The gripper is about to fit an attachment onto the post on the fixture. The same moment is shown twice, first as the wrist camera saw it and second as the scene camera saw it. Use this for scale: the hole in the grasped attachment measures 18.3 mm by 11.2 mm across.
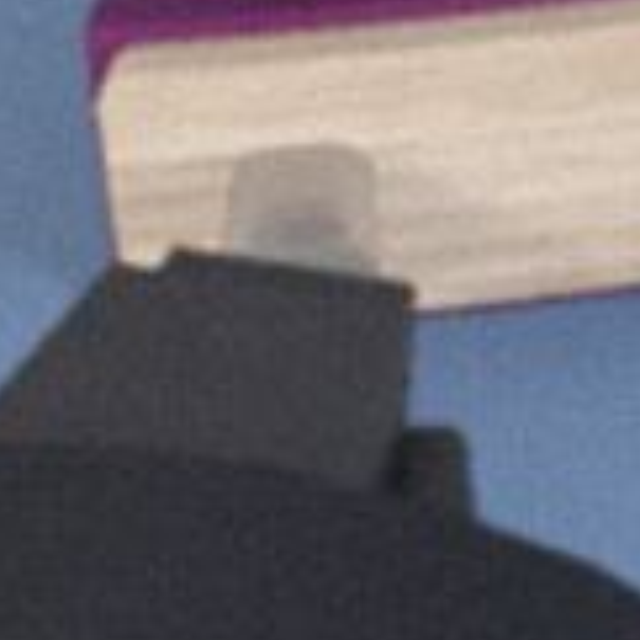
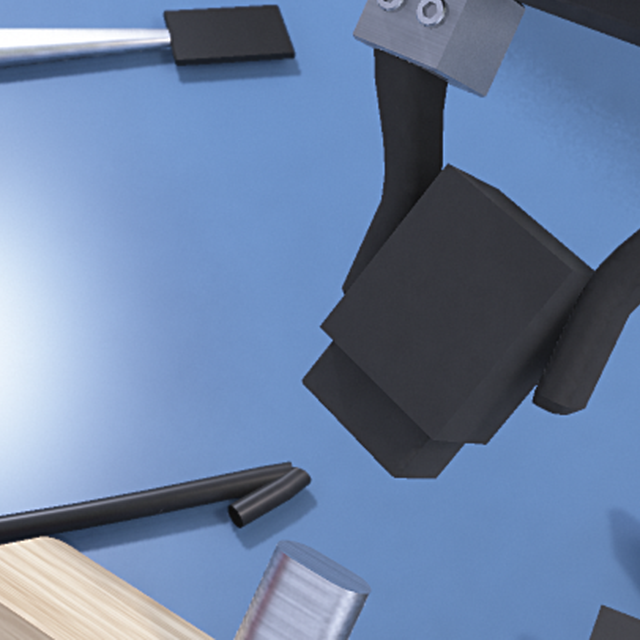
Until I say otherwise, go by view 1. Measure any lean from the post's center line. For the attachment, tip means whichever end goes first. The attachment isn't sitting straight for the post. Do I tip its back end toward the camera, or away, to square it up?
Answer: Toward

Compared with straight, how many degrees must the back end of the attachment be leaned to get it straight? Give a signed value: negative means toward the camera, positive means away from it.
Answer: -2°

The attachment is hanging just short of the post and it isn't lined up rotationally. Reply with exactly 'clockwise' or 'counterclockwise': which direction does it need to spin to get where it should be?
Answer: counterclockwise

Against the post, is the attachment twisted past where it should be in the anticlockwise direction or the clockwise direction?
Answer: clockwise

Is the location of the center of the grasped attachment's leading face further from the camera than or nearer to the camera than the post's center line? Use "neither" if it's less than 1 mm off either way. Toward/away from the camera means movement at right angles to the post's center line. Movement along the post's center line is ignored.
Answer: nearer

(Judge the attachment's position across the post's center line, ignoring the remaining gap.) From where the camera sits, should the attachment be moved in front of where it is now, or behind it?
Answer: behind

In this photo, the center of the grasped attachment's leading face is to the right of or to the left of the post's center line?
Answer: left

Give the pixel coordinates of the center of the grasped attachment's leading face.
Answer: x=288, y=337

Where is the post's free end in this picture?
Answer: x=298, y=289

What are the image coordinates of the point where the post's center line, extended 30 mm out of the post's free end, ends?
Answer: x=291, y=432

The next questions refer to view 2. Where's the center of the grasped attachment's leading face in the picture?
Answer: x=368, y=430

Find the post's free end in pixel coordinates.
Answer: x=324, y=566

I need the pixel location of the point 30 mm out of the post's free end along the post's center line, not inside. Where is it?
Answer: x=397, y=406

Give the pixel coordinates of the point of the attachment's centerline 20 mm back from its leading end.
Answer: x=444, y=336

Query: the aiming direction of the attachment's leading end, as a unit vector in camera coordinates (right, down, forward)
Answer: [-0.60, 0.77, 0.20]

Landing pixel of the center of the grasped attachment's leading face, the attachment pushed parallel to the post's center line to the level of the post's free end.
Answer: x=303, y=571

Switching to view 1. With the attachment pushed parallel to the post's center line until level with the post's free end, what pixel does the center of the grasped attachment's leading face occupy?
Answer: x=294, y=223
